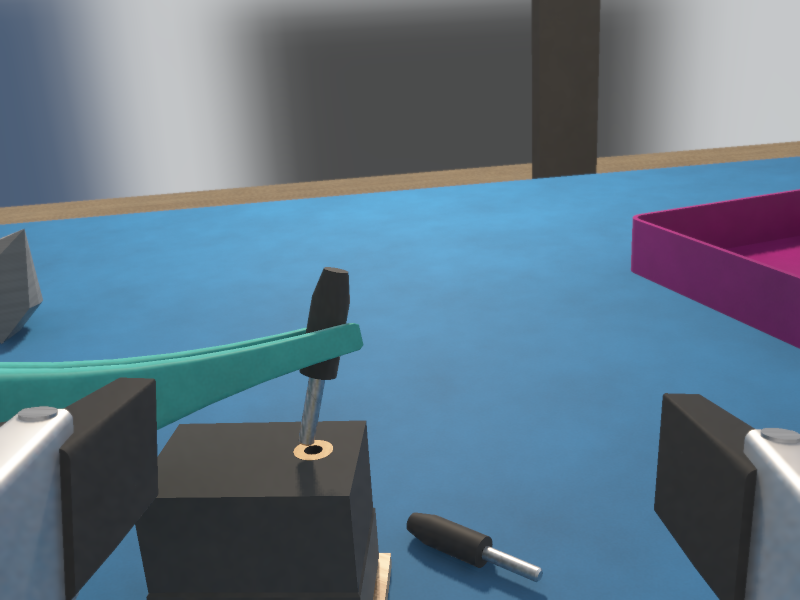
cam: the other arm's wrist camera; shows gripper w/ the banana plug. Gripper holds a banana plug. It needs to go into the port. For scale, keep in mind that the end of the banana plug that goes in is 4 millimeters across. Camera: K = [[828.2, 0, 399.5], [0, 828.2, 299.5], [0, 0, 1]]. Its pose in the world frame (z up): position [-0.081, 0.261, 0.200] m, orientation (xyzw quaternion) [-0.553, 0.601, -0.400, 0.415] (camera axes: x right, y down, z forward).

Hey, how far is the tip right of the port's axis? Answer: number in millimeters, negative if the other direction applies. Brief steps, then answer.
Tip at (305, 443), port at (313, 450)
Gap along the axis ≈ 3.1 mm
Pushed straight in, it lands at (307, 454)
Its miss has a component of 6.9 px left
Scale that way ≈ 4.09 px/mm
Offset = 6.9 / 4.09 = 1.7 mm
=> -1.7

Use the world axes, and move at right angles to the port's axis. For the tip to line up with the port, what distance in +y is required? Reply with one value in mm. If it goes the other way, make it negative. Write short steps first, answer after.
Move right ≈ 1.7 mm, along [0.11, -0.99, 0.00]
Move away from the camera ≈ 1.9 mm, along [0.99, 0.11, 0.00]
y: 1.7 × -0.99 + 1.9 × 0.11 = -1.5 mm
=> -1.5

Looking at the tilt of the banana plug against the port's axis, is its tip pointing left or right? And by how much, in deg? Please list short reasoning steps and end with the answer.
Tip at (305, 443)
30 mm back along its center line: (326, 325)
If it were straight, that would be at (293, 329)
The difference has a component of 33.4 px right
At about 4.29 px/mm, that's 33.4 / 4.29 = 7.8 mm
Its top leans asin(7.8 / 30) = 15° that way, so its tip points left
=> left, 15°

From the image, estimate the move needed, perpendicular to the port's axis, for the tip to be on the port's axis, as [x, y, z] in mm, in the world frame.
[2.1, -1.5, 0.0]

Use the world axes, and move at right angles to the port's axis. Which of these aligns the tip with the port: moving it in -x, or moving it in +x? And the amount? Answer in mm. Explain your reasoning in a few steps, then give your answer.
Move right ≈ 1.7 mm, along [0.11, -0.99, 0.00]
Move away from the camera ≈ 1.9 mm, along [0.99, 0.11, 0.00]
x: 1.7 × 0.11 + 1.9 × 0.99 = 2.1 mm
=> +x, 2.1 mm

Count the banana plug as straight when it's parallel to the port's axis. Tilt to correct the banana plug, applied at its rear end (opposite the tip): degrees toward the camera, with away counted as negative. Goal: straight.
6°

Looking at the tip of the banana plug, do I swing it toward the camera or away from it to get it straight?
Away

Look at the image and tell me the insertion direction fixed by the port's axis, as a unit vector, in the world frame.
[0.00, 0.00, -1.00]

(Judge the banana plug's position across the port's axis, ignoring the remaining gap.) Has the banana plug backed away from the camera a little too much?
No

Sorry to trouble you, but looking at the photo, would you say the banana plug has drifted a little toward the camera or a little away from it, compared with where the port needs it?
toward

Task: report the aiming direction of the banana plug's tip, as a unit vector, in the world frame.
[-0.14, 0.25, -0.96]
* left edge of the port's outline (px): (304, 451)
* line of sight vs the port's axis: 61°
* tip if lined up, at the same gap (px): (312, 438)
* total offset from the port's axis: 2.6 mm
